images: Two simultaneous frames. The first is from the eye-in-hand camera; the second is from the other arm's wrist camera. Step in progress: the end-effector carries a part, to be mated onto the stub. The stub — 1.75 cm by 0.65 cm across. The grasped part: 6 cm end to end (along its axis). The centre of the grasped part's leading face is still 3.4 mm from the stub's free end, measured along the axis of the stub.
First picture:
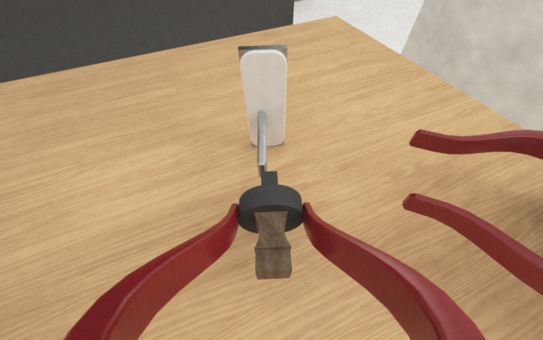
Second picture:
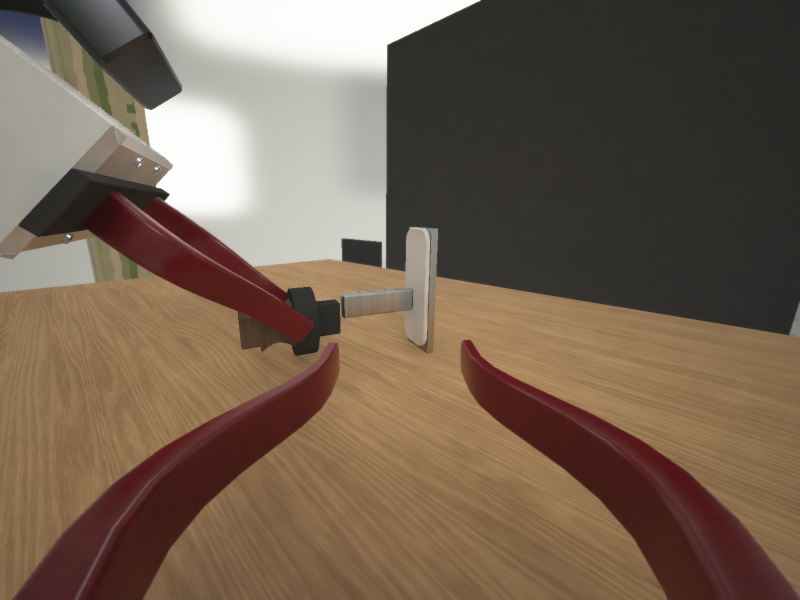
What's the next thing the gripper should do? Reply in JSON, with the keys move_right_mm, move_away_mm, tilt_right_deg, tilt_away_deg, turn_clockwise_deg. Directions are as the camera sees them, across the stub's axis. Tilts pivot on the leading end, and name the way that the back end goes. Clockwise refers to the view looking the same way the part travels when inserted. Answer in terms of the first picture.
{"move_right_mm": -4.6, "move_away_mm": -5.4, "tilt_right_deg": -1, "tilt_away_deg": 0, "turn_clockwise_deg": -1}
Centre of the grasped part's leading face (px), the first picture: [269, 180]
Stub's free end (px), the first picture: [262, 171]
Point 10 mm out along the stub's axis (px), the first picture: [262, 184]
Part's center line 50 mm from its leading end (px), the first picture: [272, 254]
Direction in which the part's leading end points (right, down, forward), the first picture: [-0.05, -0.80, 0.60]
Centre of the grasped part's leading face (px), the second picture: [338, 316]
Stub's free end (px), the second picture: [341, 306]
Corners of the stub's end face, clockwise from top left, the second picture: [340, 295], [341, 296], [341, 316], [340, 315]
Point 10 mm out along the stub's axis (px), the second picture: [326, 307]
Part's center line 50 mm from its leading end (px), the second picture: [258, 326]
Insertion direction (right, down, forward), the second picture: [0.90, -0.09, 0.43]
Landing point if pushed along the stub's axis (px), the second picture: [343, 315]
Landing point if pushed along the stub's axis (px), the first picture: [269, 176]
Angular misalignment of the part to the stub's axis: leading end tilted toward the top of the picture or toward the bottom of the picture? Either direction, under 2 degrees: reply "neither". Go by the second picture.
neither
